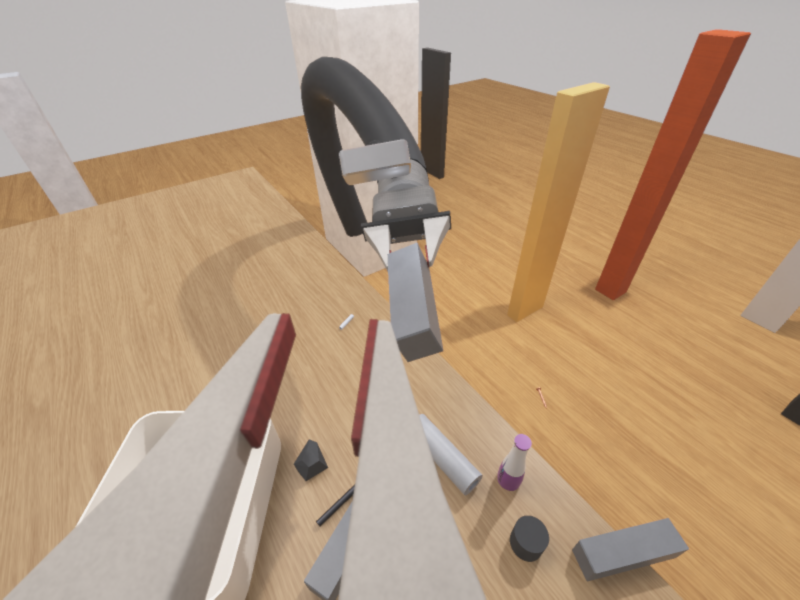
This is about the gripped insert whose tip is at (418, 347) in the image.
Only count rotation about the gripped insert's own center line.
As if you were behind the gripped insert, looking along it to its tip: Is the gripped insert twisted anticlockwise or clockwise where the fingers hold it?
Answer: clockwise
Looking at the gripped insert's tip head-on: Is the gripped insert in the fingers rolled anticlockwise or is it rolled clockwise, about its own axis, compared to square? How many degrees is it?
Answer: 15° anticlockwise
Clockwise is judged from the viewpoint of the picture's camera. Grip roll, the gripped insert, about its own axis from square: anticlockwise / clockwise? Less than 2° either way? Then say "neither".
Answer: anticlockwise
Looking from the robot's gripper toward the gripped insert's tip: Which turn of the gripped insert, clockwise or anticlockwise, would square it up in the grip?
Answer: anticlockwise
